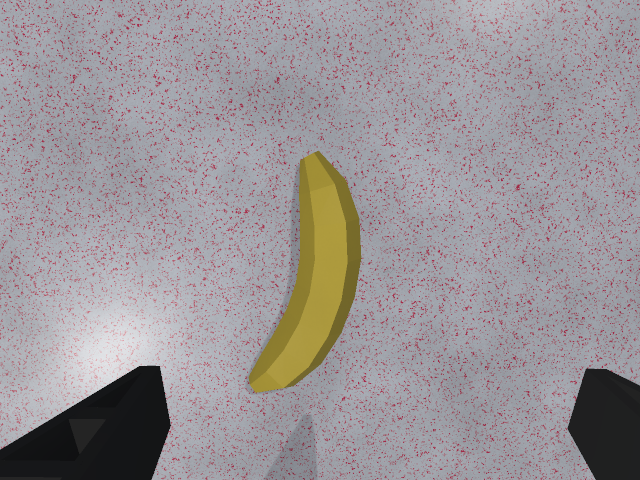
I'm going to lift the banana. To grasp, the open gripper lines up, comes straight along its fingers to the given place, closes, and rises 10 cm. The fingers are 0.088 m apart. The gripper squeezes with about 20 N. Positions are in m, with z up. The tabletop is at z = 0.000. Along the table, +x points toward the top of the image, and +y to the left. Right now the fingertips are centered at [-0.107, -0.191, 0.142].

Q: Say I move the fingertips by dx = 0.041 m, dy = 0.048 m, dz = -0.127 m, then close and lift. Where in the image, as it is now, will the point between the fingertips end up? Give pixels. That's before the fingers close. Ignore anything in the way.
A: [248, 193]

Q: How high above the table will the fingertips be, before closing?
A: 0.015 m

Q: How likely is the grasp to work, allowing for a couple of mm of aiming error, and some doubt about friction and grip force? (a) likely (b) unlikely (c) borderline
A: b

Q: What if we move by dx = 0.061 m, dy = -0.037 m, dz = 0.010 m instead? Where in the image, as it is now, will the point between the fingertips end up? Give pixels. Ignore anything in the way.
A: [603, 89]
